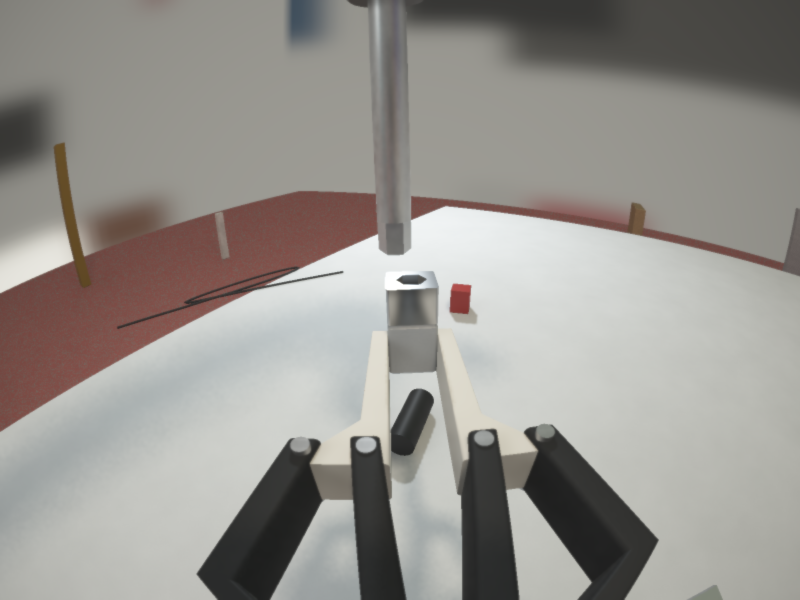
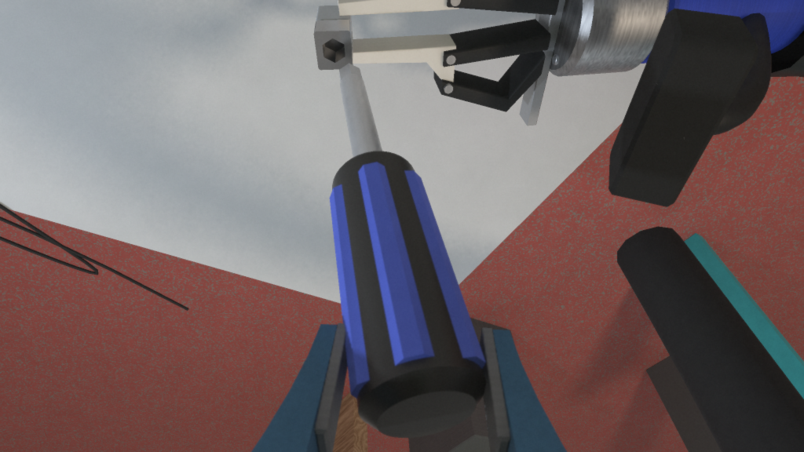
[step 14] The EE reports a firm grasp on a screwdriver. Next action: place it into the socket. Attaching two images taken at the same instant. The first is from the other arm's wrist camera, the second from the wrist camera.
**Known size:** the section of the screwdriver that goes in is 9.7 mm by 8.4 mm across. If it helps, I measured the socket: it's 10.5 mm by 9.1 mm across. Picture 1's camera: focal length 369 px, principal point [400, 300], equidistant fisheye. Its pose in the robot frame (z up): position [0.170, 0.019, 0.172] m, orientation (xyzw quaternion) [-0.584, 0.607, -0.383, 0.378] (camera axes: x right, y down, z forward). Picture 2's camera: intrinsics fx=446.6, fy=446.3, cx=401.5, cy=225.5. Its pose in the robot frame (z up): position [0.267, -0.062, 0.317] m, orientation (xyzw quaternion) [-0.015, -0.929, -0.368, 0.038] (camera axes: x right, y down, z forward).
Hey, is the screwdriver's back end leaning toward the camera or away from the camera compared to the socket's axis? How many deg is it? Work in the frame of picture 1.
toward, 6 deg
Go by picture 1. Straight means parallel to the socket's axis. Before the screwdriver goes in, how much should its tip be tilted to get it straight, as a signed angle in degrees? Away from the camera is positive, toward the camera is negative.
-6°
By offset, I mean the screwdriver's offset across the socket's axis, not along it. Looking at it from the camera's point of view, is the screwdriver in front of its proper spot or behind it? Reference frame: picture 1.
front
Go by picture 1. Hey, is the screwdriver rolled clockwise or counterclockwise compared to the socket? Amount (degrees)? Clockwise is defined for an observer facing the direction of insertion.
0 deg
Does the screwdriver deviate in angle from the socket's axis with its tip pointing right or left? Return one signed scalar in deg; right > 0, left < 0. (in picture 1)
0
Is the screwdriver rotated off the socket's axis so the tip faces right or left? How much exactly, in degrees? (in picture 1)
0 deg
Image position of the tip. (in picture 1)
[395, 250]
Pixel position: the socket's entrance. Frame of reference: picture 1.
[411, 279]
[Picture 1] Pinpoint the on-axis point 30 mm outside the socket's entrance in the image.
[409, 186]
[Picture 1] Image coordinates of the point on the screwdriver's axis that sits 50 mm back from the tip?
[389, 74]
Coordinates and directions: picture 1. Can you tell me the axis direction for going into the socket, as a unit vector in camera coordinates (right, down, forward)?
[0.02, 0.91, 0.42]
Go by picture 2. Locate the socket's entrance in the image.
[333, 50]
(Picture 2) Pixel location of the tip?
[349, 74]
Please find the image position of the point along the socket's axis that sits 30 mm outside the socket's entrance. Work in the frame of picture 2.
[331, 83]
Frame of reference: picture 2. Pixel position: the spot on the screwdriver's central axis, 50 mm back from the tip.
[364, 141]
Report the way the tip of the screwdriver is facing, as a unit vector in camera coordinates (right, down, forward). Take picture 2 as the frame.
[-0.18, -0.69, 0.70]
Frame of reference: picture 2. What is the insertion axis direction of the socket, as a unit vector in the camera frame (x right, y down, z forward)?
[-0.08, -0.69, 0.72]
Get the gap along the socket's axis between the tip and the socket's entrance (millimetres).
12 mm
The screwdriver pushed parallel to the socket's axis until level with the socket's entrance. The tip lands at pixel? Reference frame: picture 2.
[349, 61]
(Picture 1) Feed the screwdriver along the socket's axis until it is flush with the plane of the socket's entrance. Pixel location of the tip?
[396, 287]
